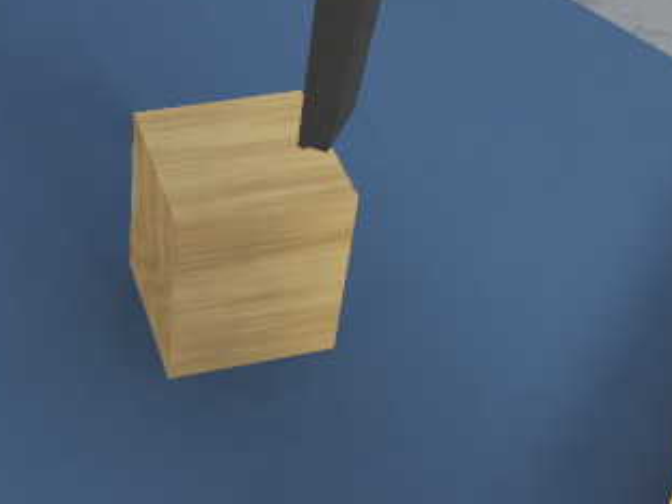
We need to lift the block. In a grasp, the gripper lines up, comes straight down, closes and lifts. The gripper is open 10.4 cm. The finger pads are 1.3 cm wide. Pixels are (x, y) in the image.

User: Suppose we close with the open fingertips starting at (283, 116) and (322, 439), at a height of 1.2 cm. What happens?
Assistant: It's held firmly, and lifts cleanly.
